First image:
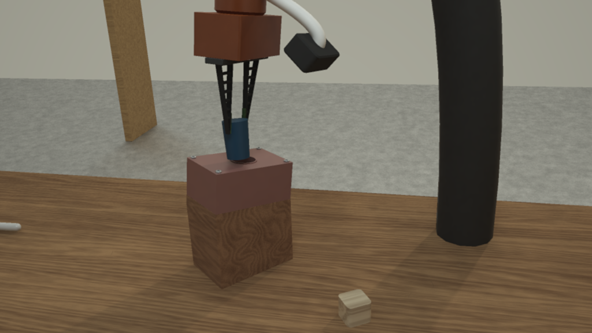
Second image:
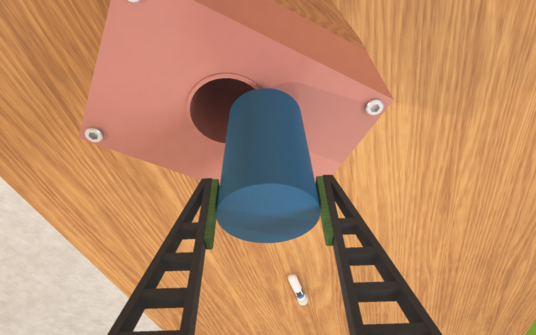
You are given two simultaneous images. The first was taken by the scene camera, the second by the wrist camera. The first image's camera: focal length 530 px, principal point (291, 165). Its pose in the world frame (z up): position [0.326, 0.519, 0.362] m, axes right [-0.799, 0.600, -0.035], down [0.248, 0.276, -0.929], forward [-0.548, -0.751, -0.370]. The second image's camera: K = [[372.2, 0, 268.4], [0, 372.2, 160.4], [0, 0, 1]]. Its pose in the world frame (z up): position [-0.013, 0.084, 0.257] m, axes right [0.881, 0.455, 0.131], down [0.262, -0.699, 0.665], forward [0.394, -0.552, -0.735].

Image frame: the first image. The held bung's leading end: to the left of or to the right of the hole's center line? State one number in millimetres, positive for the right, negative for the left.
-5.9
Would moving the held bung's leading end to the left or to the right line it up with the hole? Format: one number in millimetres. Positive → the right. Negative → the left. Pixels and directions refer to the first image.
5.9
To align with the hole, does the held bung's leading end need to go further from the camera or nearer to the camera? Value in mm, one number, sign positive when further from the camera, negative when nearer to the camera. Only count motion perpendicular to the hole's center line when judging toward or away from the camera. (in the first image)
12.9
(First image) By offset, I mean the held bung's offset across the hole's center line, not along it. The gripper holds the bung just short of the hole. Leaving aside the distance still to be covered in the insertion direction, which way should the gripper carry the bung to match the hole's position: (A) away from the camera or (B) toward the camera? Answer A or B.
A
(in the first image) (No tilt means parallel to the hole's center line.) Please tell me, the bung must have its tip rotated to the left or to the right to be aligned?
To the left.
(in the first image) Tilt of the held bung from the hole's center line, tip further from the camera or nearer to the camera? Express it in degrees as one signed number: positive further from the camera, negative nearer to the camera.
-4
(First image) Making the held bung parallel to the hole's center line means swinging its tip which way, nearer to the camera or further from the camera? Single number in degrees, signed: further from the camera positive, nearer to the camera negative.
4
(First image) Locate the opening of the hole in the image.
(243, 159)
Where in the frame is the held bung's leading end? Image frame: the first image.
(238, 157)
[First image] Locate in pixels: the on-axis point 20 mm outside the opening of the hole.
(244, 142)
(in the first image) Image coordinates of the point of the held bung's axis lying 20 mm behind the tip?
(236, 140)
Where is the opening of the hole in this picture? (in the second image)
(228, 112)
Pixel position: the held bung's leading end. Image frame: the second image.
(265, 117)
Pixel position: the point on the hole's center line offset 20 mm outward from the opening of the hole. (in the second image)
(224, 143)
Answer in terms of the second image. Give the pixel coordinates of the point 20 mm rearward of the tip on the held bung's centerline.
(266, 156)
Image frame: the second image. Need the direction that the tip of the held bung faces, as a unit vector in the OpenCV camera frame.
[-0.03, -0.74, 0.68]
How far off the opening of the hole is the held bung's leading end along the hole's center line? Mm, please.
5.8 mm
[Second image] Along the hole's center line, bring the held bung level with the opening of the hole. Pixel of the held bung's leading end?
(265, 109)
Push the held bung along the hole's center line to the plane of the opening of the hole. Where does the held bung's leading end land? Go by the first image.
(238, 162)
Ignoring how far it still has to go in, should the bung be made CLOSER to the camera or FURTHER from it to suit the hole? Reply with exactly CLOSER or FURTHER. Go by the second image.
FURTHER
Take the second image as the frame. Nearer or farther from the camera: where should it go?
farther
